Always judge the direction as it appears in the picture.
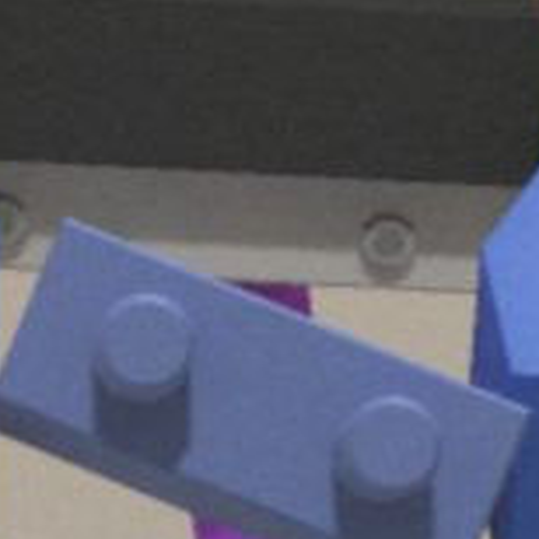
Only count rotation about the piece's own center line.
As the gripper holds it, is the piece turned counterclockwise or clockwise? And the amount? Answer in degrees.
clockwise, 20°
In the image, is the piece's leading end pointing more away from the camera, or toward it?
toward
